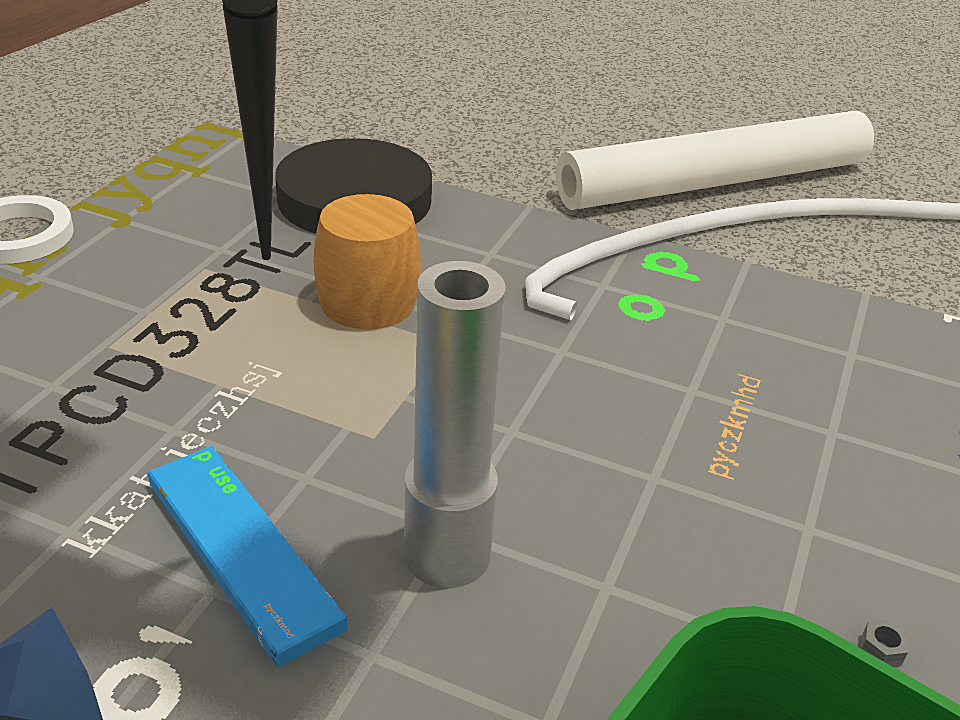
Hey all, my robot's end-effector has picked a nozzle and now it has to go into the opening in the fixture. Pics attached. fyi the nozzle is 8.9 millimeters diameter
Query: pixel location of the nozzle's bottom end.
[266, 257]
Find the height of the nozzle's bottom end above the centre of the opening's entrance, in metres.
0.004 m
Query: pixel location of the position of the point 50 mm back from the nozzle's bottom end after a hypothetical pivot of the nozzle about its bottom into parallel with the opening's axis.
[245, 12]
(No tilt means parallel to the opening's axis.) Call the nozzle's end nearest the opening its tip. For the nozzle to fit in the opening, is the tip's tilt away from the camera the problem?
Yes
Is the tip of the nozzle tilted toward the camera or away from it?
away
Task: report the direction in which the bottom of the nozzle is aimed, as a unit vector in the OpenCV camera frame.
[-0.10, 0.70, 0.71]
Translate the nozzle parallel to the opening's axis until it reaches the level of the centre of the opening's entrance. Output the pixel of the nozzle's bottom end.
[267, 274]
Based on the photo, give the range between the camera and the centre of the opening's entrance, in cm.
21.6 cm
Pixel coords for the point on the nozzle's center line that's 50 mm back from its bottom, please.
[251, 30]
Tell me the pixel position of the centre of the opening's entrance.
[461, 284]
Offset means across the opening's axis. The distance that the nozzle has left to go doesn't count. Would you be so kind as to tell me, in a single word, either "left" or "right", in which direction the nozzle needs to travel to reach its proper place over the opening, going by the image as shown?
right
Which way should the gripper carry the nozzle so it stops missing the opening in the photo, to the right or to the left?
It should carry it to the right.
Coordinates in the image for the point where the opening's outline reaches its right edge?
[488, 284]
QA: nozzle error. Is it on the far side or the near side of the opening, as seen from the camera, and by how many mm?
Far side, 4 mm
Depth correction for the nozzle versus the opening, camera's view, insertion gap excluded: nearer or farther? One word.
nearer
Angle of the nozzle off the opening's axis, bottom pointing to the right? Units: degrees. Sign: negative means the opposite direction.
-2
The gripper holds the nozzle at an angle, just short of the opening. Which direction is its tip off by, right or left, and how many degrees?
Left, 2 degrees
